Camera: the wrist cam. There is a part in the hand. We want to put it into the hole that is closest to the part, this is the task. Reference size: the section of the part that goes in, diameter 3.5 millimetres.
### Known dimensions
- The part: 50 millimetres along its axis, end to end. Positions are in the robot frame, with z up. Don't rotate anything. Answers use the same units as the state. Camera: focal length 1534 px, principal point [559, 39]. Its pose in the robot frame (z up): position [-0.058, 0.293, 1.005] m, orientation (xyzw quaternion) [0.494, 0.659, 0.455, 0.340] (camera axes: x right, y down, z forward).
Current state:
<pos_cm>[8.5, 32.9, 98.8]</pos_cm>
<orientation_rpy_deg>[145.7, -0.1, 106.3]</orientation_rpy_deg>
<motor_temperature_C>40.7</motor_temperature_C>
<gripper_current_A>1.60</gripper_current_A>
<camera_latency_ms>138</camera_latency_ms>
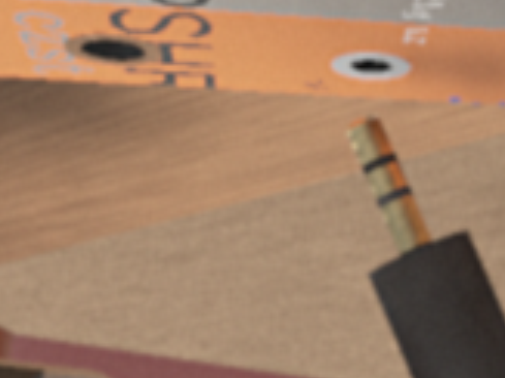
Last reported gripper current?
1.60 A
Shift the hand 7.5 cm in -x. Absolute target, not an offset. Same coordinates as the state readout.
[1.0, 32.9, 98.8]
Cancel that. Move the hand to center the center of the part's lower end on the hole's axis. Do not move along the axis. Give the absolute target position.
[8.7, 33.0, 98.8]
